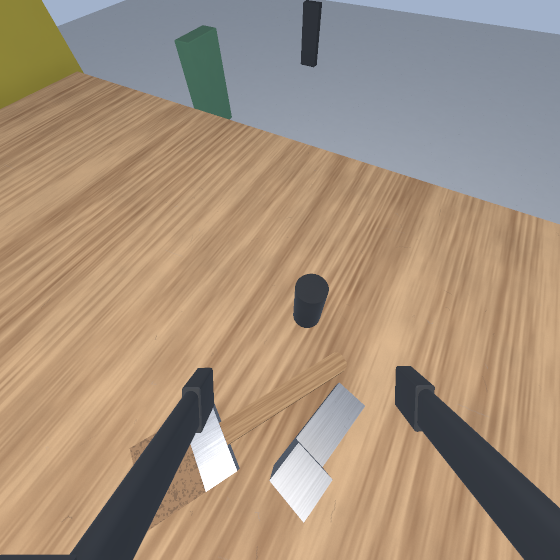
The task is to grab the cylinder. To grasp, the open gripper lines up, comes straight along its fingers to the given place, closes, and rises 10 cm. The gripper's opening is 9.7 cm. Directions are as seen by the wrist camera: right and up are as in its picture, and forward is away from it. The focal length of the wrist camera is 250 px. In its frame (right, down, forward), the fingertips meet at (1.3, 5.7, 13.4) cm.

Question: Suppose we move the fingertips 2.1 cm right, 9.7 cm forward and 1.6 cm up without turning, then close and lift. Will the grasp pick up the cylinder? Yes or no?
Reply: No

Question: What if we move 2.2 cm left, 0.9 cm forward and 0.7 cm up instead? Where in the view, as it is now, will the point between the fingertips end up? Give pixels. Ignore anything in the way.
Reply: (264, 367)

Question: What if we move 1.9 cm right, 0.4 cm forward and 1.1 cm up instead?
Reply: (336, 362)

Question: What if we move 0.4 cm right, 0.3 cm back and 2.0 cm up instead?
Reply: (311, 351)

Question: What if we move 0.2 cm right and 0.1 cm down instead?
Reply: (306, 387)
